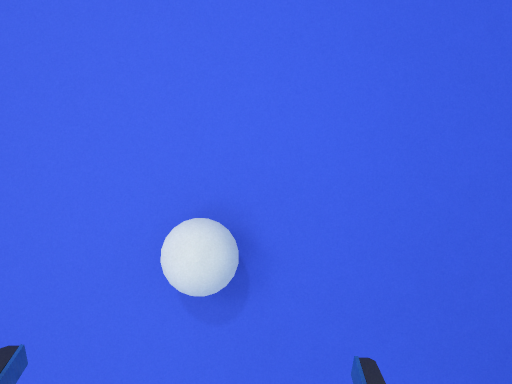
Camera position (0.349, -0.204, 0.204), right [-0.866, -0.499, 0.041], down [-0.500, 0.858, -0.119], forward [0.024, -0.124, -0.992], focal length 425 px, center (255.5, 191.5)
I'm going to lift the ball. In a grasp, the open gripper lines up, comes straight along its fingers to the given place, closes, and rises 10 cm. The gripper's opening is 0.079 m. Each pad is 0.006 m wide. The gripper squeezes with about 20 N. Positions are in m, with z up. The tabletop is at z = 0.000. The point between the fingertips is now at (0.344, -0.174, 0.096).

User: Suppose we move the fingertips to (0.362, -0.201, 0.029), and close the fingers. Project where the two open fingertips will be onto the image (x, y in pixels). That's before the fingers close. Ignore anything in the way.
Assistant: (108, 228) and (301, 236)

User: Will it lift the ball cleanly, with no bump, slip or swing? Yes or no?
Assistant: No
